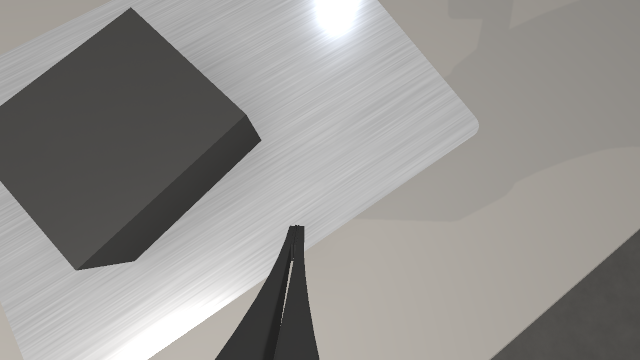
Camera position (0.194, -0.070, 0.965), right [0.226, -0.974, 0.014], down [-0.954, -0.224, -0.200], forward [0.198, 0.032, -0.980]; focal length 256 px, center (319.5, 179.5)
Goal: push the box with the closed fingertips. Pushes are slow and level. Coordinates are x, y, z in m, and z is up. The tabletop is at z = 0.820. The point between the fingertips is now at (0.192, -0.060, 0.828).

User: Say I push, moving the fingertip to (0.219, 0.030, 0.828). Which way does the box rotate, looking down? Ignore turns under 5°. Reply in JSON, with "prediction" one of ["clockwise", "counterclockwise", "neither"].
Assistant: {"prediction": "neither"}

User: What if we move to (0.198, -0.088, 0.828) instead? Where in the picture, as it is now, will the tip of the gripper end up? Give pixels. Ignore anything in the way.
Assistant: (351, 232)
